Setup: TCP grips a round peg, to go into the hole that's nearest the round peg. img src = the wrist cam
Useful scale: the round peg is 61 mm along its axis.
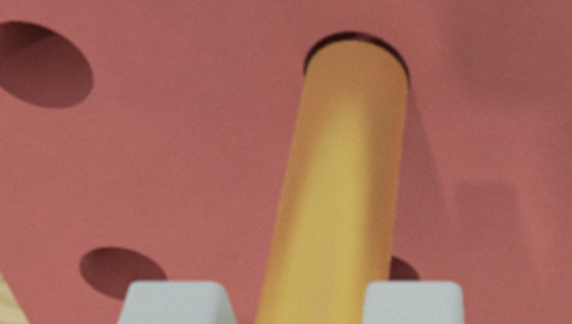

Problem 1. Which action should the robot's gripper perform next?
It's lined up and straight, so slide it straight in.
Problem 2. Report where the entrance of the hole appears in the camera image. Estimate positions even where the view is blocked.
(356, 76)
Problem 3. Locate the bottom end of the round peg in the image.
(358, 77)
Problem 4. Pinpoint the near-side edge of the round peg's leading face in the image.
(363, 44)
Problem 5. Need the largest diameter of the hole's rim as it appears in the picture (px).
108 px
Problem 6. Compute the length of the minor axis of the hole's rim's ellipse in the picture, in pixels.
84 px
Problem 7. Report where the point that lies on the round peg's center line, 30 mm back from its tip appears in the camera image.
(324, 298)
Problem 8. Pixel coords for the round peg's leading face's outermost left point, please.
(318, 69)
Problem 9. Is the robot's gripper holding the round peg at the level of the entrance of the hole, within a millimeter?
Yes
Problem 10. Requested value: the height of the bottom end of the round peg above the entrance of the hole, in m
0.0002 m
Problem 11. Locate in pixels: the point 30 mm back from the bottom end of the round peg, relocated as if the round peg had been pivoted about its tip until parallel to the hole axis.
(323, 298)
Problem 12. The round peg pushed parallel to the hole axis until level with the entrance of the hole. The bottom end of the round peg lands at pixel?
(358, 76)
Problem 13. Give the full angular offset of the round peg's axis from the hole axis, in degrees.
0 degrees
